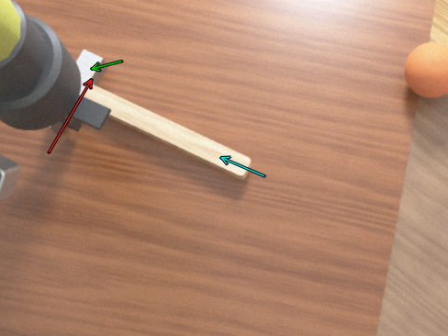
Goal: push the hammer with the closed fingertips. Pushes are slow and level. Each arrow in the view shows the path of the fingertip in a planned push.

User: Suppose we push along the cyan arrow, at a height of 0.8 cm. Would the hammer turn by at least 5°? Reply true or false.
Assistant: false
